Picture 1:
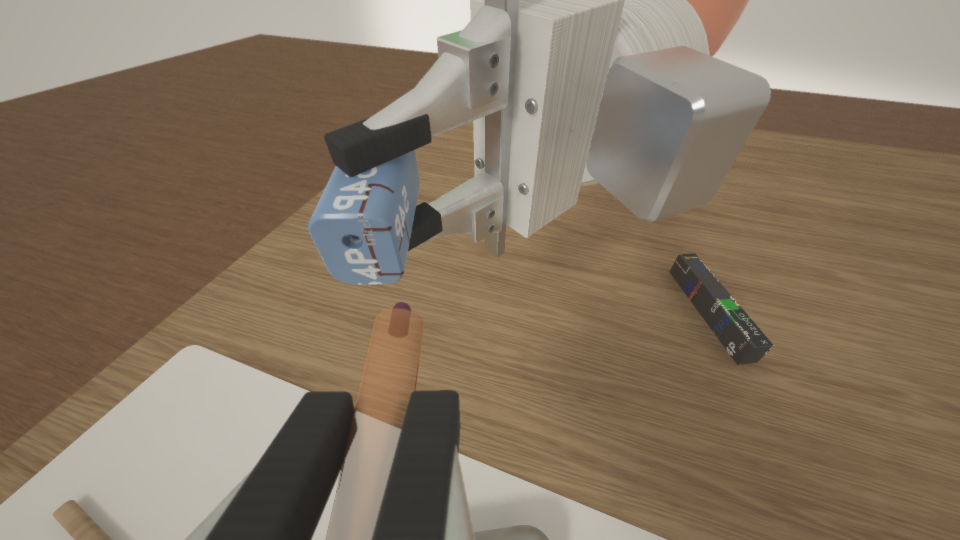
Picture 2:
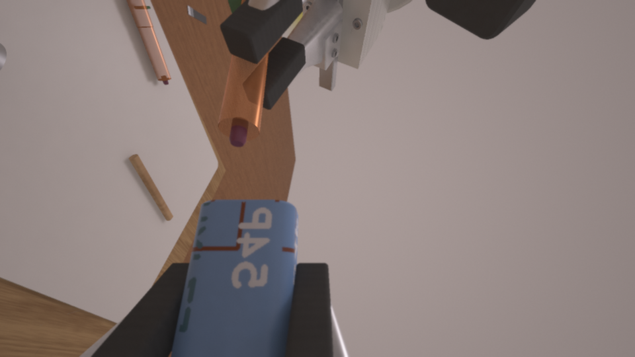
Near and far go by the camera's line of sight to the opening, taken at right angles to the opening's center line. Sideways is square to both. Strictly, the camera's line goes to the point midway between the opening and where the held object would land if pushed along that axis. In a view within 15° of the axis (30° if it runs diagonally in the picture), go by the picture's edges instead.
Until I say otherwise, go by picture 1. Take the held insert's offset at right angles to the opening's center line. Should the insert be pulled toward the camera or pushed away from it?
pulled

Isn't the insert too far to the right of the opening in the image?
Yes

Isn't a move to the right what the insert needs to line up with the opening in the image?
No
